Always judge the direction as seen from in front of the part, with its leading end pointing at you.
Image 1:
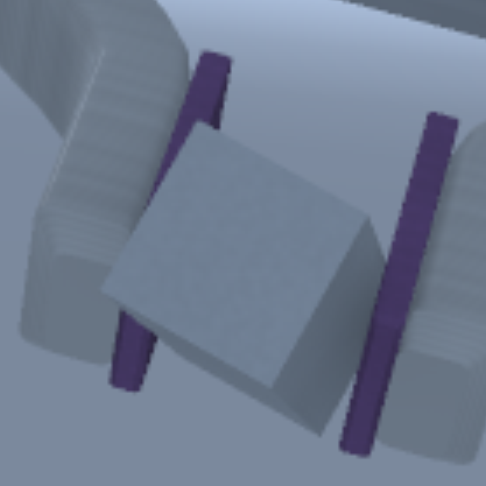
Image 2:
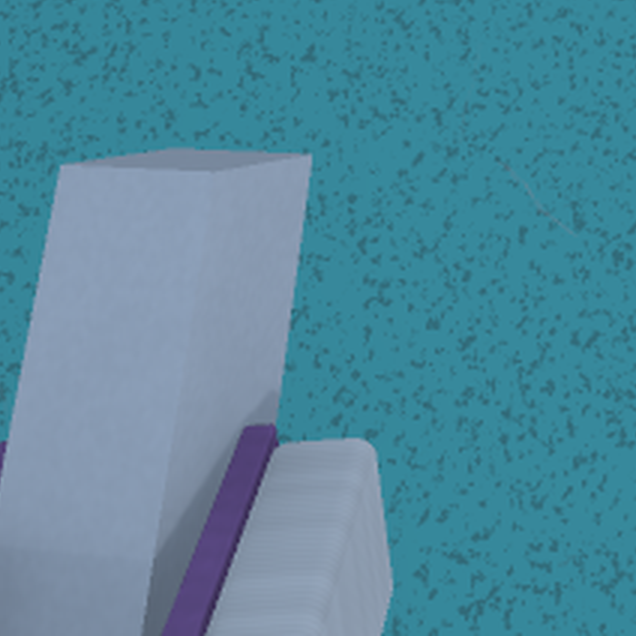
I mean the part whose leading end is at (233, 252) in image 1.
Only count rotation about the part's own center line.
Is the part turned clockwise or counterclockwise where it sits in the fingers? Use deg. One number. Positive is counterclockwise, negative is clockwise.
-14
